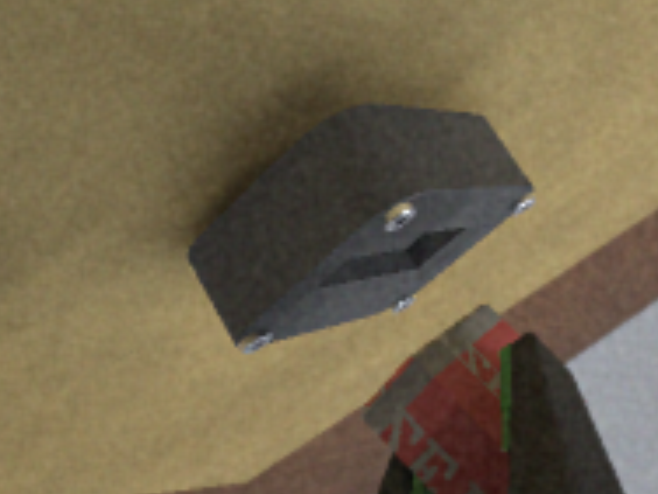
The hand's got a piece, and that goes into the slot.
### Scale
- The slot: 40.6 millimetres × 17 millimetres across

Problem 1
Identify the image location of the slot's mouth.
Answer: [398, 263]
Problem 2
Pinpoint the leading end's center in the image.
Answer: [427, 350]
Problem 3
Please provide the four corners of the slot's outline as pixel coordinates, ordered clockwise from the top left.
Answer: [305, 301], [368, 246], [477, 230], [422, 276]
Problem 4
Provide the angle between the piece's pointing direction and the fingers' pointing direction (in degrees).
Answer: 64.5 degrees
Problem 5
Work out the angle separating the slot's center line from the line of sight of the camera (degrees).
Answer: 76.3 degrees
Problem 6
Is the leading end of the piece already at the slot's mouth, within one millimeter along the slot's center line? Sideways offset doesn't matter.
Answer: No
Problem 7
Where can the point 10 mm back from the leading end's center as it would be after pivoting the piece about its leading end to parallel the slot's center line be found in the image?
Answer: [464, 409]
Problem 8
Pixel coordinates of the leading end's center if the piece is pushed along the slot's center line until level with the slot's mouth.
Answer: [350, 225]
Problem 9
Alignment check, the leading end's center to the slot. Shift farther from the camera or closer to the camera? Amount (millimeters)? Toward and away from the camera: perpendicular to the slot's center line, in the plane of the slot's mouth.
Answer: Unclear from this view: probably between 31 mm farther and 44 mm farther. A closer look or another angle would help.
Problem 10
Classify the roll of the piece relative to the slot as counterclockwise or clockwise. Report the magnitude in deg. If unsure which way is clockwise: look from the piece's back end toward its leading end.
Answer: Clockwise, 6.2 degrees
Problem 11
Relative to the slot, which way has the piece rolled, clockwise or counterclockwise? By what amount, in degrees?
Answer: Clockwise, 6.2 degrees
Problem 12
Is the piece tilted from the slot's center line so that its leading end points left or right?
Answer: Left
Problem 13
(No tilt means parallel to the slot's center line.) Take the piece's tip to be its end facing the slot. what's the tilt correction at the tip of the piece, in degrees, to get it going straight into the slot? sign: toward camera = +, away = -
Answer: -4.3°
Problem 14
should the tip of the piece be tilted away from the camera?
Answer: yes
